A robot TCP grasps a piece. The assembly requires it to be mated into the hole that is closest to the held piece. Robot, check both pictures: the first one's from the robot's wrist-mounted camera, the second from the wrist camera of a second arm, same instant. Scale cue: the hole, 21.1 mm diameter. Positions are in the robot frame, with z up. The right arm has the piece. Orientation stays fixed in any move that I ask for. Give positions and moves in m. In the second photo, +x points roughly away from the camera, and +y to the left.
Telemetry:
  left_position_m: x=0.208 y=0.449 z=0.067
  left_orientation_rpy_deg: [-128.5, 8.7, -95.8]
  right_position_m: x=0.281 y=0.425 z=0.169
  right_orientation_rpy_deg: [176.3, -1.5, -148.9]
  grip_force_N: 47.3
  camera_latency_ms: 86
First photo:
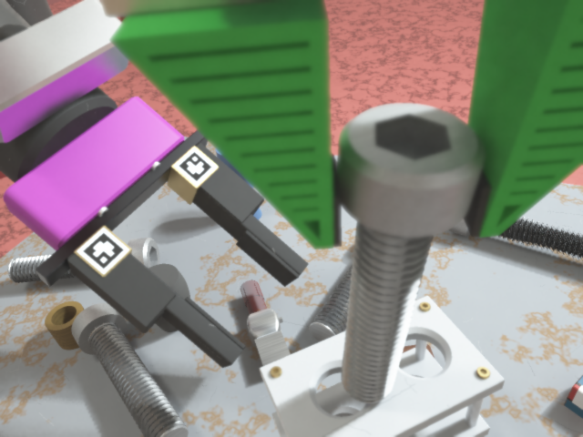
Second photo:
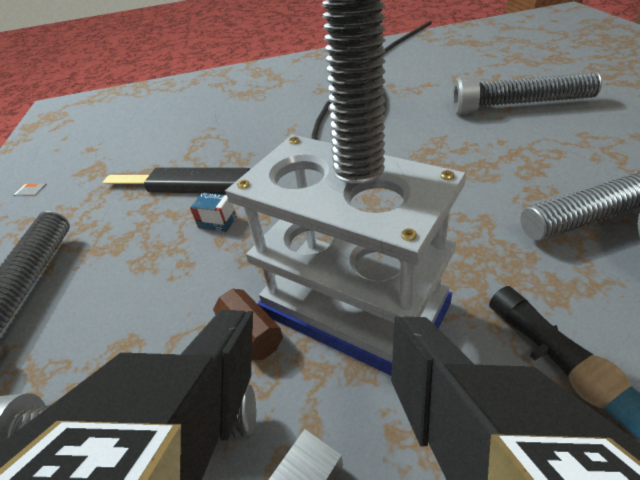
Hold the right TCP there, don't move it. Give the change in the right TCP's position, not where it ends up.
x=0.000 y=0.000 z=0.000
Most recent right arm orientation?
[176.3, -1.5, -148.9]
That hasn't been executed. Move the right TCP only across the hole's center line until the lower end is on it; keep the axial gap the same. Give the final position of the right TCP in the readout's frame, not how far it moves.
x=0.273 y=0.420 z=0.169
